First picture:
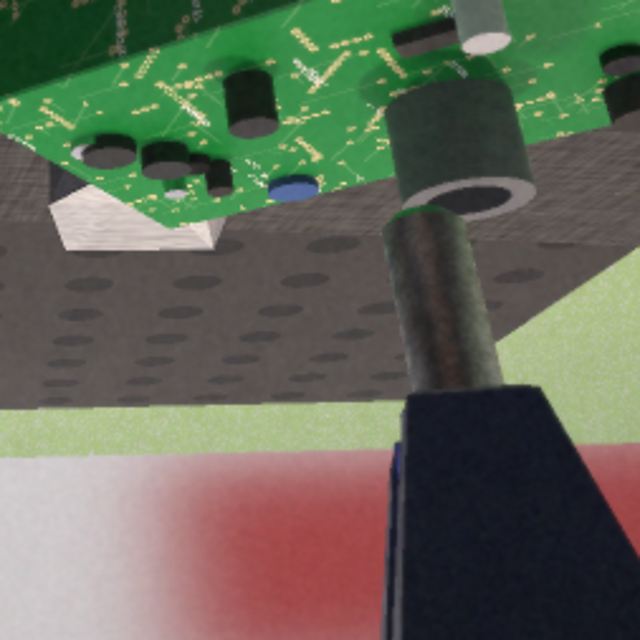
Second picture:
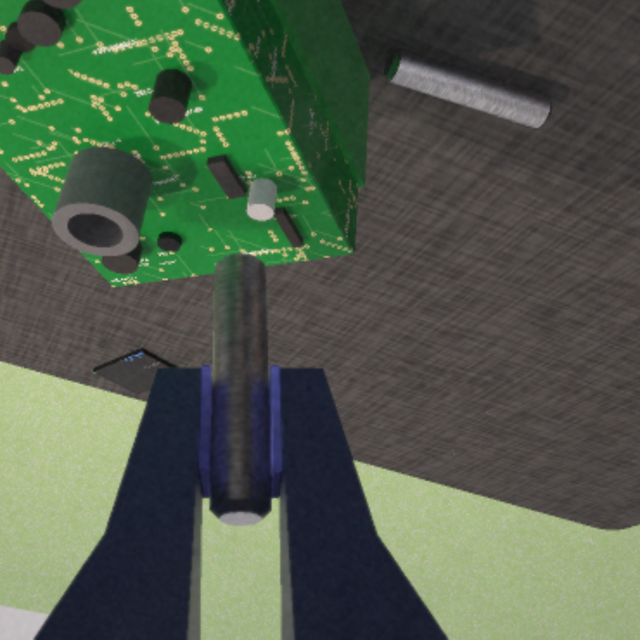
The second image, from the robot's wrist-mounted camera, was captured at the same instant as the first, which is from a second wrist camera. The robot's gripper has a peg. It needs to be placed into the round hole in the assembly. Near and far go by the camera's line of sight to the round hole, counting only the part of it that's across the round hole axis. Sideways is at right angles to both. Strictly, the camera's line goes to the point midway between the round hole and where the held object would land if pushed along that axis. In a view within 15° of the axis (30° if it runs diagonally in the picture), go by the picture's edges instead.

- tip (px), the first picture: [420, 217]
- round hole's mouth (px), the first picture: [468, 200]
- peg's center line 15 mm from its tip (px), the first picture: [452, 362]
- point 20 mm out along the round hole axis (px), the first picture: [504, 365]
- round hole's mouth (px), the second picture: [95, 230]
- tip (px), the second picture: [240, 262]
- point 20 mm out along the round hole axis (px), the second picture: [67, 329]
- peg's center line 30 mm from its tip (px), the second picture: [240, 447]
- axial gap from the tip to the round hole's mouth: 11 mm
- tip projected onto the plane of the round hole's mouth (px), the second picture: [248, 208]
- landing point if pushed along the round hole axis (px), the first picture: [400, 120]
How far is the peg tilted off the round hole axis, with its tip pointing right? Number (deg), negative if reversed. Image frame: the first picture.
-1
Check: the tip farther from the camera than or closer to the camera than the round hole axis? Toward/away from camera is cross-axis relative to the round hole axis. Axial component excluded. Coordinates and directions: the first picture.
closer
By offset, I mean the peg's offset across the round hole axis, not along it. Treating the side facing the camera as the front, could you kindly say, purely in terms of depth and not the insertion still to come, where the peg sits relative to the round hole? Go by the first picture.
In front of it
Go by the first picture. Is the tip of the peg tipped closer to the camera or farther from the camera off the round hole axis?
farther
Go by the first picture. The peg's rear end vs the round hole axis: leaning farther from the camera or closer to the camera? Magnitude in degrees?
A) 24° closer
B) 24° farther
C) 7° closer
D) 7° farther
C
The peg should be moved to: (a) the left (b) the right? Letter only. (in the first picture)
b
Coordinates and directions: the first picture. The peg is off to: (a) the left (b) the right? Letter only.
a
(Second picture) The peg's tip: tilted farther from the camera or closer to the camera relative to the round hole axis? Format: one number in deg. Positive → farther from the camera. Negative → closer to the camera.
1
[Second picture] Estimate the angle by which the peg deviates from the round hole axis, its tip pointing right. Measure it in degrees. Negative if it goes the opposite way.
-7
